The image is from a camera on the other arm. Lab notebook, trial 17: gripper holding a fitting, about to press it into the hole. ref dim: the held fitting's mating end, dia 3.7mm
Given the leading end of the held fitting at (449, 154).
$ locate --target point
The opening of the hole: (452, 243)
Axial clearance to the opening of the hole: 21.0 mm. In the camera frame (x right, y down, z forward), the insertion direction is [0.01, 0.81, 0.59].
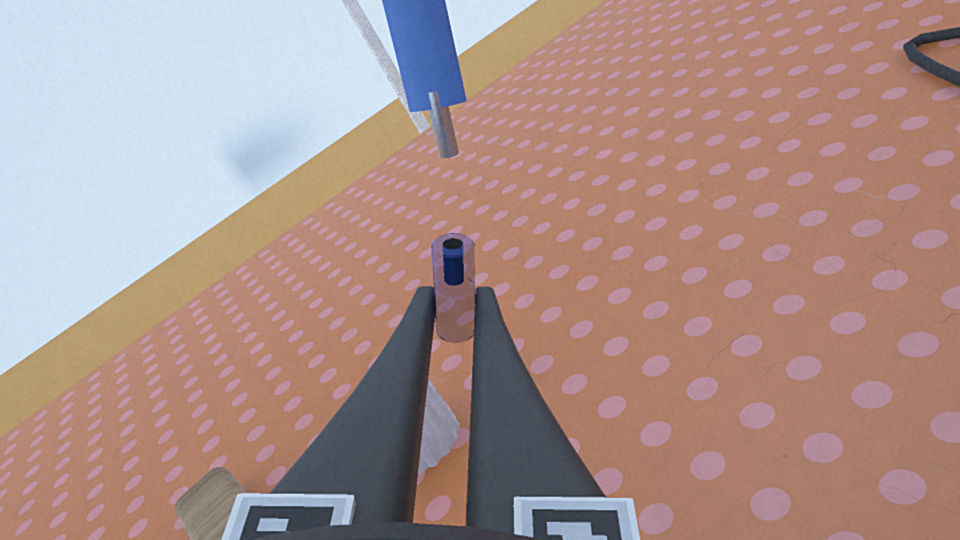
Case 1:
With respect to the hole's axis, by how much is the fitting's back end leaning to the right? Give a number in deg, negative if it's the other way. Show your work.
Tip at (449, 154)
20 mm back along its center line: (423, 44)
If it were straight, that would be at (445, 46)
The difference has a component of 21.8 px to the left
At about 5.92 px/mm, that's 21.8 / 5.92 = 3.7 mm
Its back end leans asin(3.7 / 20) = 11° that way, so its tip points to the right
Answer: -11
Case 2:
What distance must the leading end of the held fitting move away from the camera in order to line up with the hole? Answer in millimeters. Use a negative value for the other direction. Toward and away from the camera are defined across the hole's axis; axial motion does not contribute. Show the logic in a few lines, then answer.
Tip at (449, 154), hole at (452, 243)
Gap along the axis ≈ 21.0 mm
Pushed straight in, it lands at (453, 249)
Its miss has a component of 5.8 px nearer to the camera
Scale that way ≈ 2.76 px/mm
Offset = 5.8 / 2.76 = 2.1 mm
Answer: 2.1
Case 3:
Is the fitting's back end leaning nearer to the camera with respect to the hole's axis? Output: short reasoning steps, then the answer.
If it were straight, the fitting would be seen about 64° from end-on
It's seen about 74° from end-on
Its back end leans 74 - 64 = 10° further from the camera, so its tip points nearer to the camera
Answer: no
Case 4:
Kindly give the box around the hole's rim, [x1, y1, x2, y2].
[442, 238, 463, 249]
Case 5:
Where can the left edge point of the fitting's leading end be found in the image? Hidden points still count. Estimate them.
(439, 157)
